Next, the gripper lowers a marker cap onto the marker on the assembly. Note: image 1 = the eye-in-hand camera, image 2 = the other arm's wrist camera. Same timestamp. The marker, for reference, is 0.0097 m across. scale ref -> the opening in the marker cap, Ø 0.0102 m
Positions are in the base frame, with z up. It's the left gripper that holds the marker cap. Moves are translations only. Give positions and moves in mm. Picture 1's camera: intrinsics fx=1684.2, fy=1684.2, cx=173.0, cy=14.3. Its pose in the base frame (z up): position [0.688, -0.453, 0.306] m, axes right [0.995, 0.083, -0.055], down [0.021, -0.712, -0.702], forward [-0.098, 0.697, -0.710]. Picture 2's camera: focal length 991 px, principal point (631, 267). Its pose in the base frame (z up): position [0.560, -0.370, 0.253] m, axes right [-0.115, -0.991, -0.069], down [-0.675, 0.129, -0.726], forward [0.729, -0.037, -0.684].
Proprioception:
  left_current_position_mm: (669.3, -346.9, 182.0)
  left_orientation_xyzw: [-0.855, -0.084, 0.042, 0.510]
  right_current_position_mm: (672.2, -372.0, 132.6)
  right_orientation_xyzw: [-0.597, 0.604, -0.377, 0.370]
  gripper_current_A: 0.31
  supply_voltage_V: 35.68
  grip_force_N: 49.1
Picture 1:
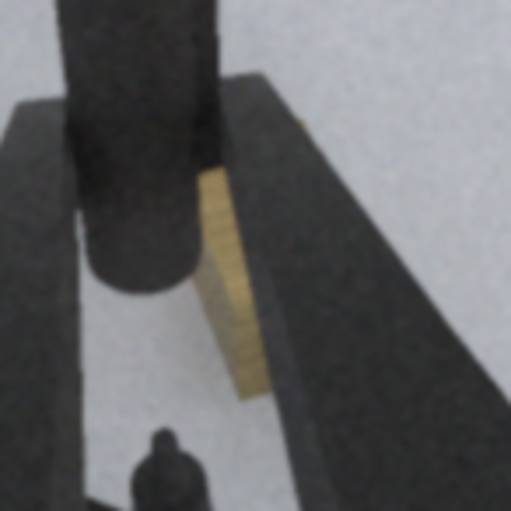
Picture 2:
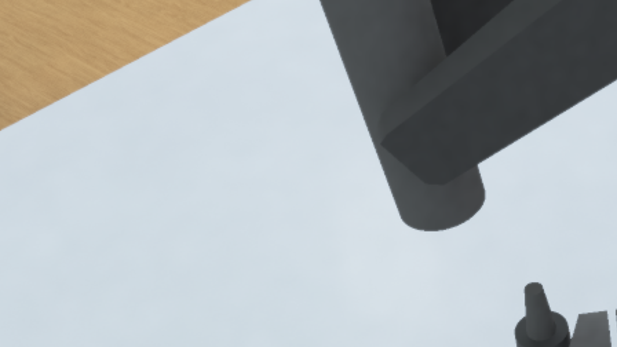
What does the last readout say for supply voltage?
35.68 V
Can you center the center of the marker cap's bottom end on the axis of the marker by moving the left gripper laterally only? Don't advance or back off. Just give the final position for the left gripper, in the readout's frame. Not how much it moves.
(671.0, -356.8, 182.0)
